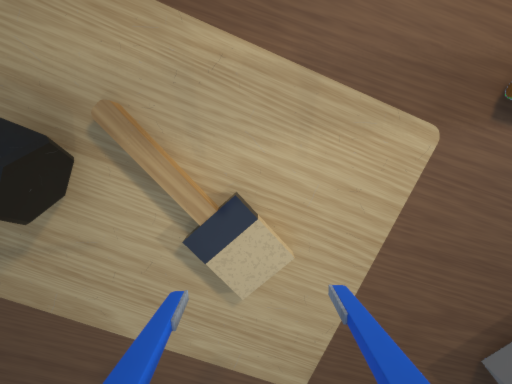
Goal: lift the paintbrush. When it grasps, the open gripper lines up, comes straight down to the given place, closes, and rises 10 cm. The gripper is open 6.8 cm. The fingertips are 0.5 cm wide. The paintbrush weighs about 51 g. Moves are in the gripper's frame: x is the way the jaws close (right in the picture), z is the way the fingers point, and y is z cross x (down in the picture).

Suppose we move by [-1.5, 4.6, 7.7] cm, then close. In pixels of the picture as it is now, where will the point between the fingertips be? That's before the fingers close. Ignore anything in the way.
[240, 283]

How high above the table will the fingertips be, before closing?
0.7 cm

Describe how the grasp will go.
It slips out as the fingers close.
